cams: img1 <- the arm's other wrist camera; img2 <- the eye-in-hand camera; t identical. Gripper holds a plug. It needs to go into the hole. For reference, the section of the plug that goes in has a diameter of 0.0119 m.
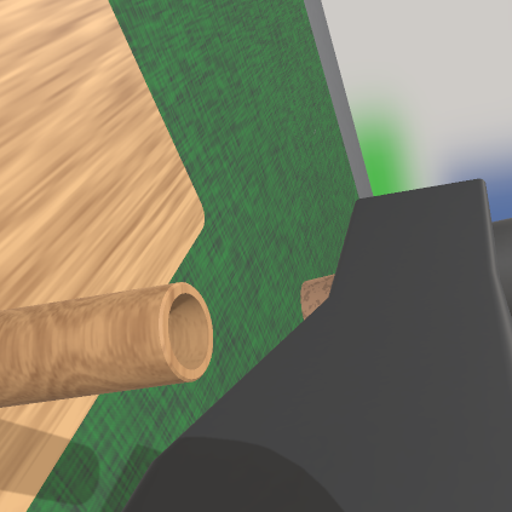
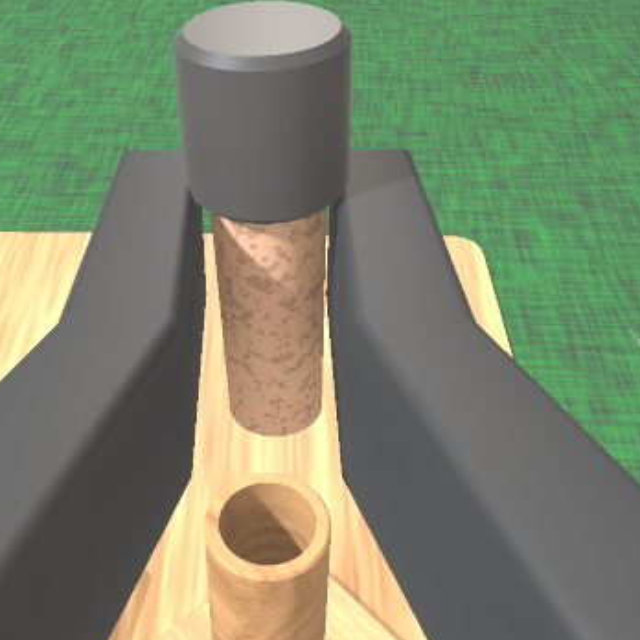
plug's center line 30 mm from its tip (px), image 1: [489, 275]
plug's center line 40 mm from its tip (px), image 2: [264, 94]
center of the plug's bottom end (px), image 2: [275, 403]
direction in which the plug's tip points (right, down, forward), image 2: [0.04, 0.85, 0.52]
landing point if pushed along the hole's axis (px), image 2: [275, 514]
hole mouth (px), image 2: [267, 522]
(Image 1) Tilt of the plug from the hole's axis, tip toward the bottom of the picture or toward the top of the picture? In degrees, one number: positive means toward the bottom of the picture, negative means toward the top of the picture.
4
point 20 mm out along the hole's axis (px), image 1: [303, 314]
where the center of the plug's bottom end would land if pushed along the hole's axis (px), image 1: [194, 330]
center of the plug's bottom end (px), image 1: [312, 313]
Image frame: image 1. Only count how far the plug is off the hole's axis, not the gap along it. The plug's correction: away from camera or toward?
Toward the camera.
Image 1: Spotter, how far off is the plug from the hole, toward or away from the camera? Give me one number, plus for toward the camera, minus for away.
-2 mm
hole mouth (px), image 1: [189, 331]
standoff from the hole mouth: 21 mm
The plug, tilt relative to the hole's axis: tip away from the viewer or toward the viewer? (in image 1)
toward
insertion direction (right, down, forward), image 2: [0.01, 0.82, 0.58]
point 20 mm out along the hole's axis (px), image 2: [267, 417]
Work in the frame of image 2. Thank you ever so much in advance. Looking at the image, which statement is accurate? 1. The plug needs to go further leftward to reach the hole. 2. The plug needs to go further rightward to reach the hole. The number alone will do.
1
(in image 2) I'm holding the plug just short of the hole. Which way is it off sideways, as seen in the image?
Right.
